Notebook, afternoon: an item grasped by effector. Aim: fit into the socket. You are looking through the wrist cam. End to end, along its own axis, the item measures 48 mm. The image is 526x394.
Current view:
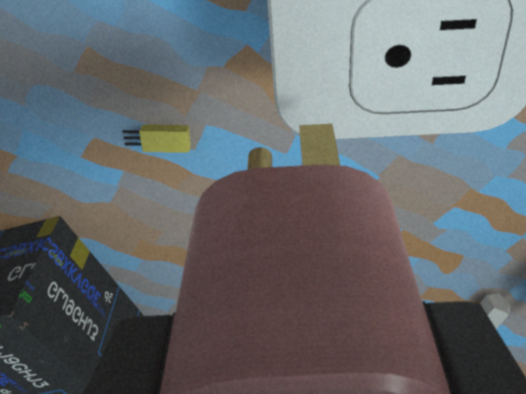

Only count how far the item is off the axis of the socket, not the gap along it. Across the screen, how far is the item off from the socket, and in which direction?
31.2 mm to the left

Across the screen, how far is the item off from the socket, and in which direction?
31.2 mm to the left

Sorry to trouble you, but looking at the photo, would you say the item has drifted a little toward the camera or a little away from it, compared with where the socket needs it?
away
